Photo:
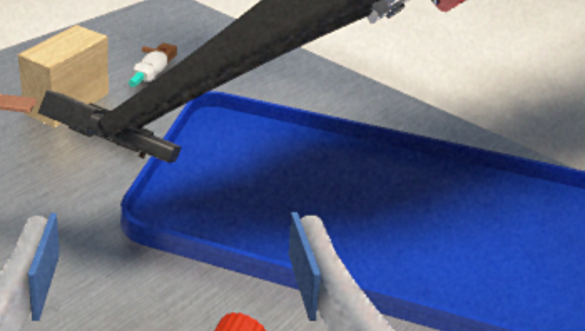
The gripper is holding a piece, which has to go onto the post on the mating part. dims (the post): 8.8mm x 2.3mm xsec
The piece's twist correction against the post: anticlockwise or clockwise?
The twist correction is anticlockwise.

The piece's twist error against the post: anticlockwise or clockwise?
The twist error is clockwise.

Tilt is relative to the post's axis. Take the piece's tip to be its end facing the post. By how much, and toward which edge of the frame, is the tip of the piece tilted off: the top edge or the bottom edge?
15° toward the top edge

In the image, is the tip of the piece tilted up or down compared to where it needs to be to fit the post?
up

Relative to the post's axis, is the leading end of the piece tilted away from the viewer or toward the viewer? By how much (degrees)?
4° away

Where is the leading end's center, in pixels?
(49, 102)

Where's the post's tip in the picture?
(33, 105)

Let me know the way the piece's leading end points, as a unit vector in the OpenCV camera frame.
[-0.92, -0.37, 0.15]

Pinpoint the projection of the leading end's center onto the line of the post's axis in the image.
(44, 107)

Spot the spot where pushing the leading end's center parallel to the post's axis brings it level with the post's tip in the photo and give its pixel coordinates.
(38, 101)

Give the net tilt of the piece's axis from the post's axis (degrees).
15
